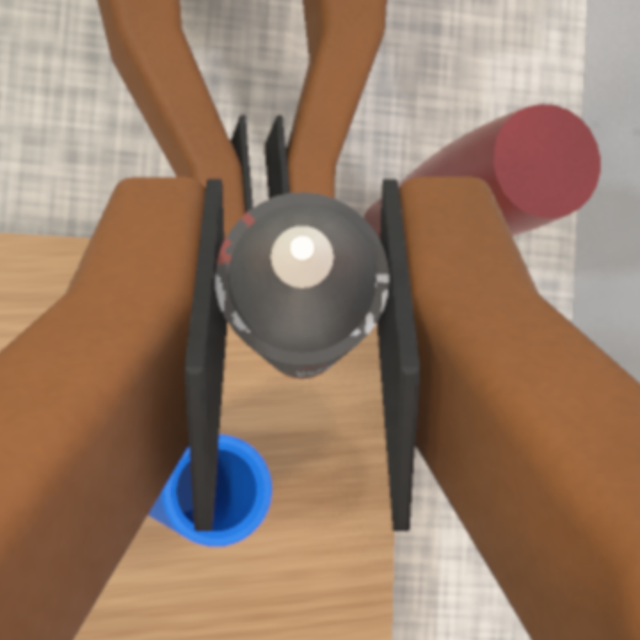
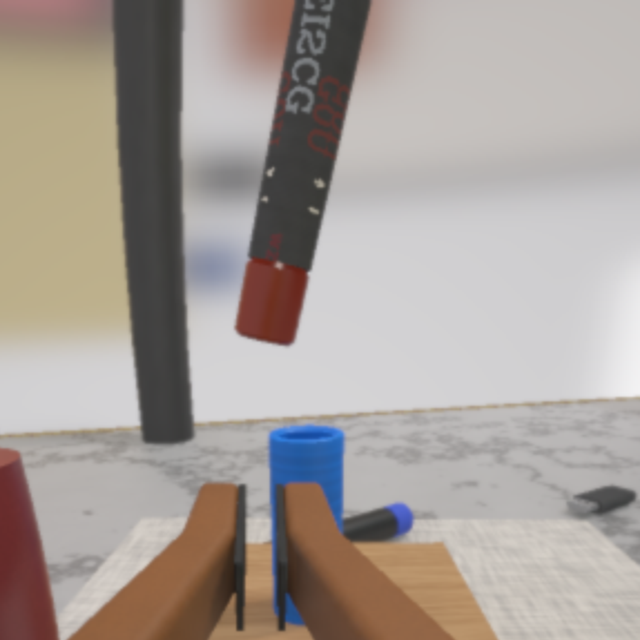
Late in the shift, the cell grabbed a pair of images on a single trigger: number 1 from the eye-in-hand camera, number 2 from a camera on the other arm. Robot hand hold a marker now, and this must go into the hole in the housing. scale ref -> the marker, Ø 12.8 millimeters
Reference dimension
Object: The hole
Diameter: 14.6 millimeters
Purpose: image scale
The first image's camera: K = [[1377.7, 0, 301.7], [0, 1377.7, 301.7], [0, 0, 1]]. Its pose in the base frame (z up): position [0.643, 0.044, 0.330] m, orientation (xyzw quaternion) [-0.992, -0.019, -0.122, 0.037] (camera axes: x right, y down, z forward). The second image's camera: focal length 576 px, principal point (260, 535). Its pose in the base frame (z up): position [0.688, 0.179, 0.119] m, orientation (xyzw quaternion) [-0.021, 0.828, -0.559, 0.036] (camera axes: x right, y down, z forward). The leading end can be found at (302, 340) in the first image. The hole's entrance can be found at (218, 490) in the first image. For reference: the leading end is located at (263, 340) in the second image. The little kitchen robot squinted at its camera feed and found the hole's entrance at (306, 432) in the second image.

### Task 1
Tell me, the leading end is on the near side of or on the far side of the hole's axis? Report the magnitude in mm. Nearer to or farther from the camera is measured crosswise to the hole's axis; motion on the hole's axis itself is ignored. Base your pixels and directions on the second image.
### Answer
Near side, 26 mm
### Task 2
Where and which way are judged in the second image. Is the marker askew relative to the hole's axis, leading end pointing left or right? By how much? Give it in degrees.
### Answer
Left, 14.1 deg
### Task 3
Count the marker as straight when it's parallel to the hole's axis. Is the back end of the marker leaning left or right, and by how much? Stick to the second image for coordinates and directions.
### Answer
Right, 14.1°
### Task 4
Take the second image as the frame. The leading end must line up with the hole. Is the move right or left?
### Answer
Right
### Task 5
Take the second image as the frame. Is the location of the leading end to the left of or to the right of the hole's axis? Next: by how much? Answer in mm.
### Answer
Left, 9 mm
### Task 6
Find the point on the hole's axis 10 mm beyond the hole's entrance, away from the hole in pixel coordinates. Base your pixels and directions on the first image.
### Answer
(228, 494)
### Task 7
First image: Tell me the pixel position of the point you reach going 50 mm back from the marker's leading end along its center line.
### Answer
(302, 325)
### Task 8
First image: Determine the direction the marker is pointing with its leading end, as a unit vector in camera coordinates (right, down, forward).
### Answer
[0.00, 0.06, 1.00]
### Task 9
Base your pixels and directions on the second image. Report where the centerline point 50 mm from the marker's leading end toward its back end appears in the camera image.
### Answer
(324, 41)
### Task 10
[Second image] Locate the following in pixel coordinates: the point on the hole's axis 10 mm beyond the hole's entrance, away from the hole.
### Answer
(305, 393)
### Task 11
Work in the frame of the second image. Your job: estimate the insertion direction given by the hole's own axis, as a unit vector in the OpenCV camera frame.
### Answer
[0.04, 0.93, 0.37]
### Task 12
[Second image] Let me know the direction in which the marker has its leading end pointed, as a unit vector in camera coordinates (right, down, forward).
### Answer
[-0.21, 0.91, 0.37]
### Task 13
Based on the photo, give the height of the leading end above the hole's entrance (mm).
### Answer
25 mm
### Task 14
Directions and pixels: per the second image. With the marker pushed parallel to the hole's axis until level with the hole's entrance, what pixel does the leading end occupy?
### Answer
(267, 458)
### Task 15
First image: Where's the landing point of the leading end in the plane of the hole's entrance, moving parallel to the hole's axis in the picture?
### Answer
(268, 345)
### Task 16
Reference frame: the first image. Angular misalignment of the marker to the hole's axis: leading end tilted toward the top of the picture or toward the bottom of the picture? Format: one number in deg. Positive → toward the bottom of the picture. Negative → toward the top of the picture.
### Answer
-0.4
